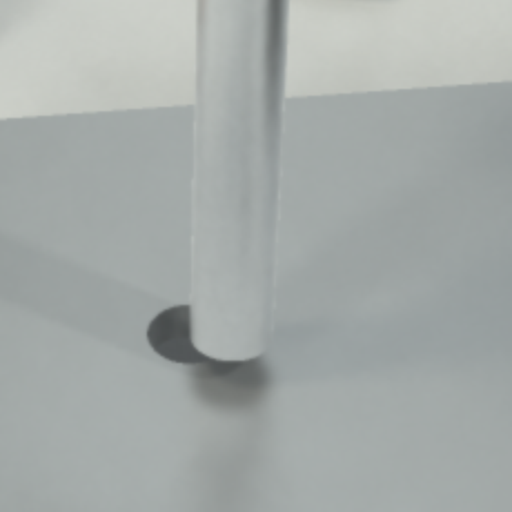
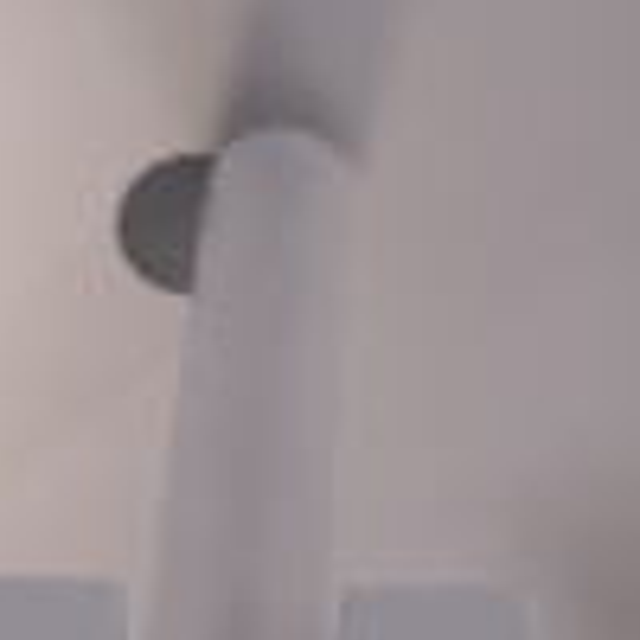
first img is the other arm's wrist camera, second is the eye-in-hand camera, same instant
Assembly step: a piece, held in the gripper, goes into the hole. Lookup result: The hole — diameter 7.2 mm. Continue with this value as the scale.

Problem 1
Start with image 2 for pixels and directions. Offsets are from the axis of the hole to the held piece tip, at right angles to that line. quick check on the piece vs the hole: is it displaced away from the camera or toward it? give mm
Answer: toward the camera, 1.7 mm
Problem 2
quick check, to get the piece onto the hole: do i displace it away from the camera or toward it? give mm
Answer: away from the camera, 1.7 mm
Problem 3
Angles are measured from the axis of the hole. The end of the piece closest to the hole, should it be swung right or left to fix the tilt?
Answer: It should be swung left.
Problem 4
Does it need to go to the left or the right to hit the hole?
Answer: left
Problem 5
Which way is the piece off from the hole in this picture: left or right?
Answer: right
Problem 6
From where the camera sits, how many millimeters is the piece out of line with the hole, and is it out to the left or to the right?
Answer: 4.2 mm, to the right
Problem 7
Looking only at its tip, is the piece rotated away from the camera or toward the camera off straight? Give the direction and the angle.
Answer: Away from the camera, 4°
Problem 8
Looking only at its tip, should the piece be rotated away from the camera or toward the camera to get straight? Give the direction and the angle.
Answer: Toward the camera, 4°
